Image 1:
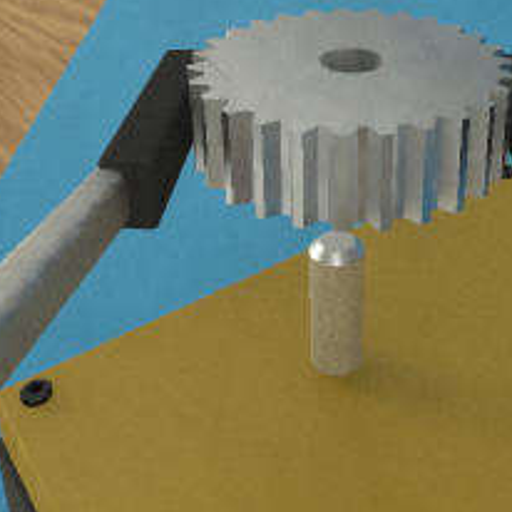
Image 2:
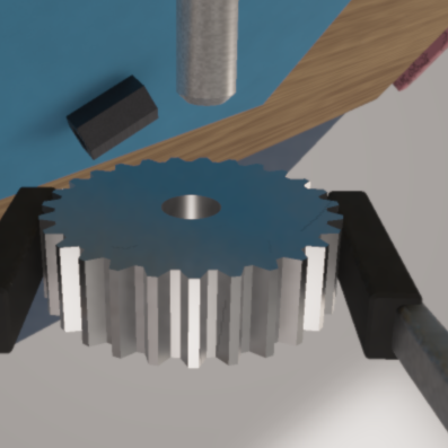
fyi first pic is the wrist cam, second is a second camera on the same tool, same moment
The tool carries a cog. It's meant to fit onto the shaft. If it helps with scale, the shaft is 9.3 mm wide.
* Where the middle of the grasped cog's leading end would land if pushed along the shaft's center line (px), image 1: (350,239)
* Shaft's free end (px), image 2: (205,100)
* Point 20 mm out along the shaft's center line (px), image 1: (337,133)
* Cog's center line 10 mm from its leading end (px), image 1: (351,84)
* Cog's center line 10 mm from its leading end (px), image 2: (190,260)
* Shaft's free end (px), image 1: (337,240)
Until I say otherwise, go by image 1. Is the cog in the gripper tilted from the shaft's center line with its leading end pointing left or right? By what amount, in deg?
0.0°
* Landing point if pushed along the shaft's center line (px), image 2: (192,99)
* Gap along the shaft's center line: 18.2 mm
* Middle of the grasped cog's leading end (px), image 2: (191,206)
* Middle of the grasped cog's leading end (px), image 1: (350,142)
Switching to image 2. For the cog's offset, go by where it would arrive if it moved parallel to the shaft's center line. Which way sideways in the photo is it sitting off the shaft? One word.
left
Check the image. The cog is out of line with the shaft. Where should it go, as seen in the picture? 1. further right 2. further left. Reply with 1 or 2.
1
